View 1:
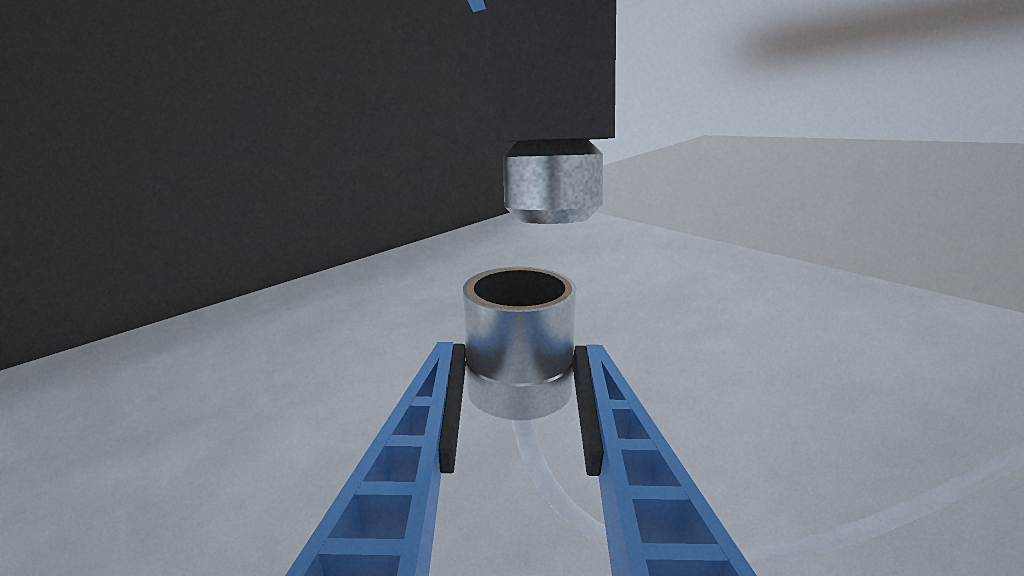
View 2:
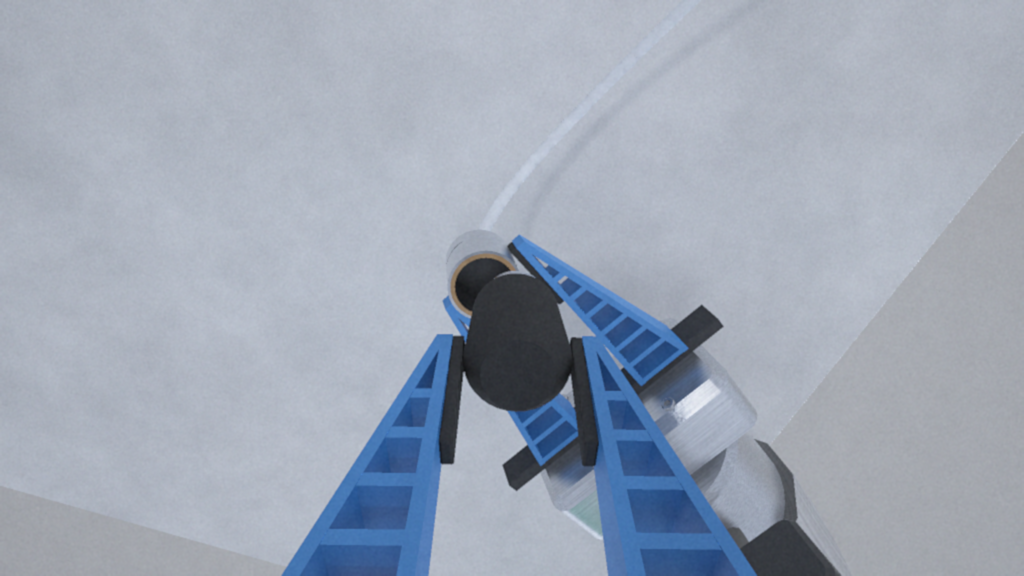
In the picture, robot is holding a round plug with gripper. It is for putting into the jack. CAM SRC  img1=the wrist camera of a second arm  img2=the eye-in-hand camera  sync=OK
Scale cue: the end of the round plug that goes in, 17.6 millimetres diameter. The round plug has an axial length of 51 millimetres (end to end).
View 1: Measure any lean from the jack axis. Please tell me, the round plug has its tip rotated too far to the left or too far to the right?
Too far to the right.
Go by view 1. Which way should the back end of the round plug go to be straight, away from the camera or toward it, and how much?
Toward the camera, 10 degrees.
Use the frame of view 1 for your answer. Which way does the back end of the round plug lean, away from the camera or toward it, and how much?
Away from the camera, 10 degrees.
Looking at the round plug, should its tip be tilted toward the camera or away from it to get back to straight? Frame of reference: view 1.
away
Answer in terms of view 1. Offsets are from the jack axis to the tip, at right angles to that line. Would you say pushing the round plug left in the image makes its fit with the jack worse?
No
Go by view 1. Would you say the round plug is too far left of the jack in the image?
No
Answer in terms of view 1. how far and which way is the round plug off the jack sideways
6 mm right
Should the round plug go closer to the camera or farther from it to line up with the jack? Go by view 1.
Farther
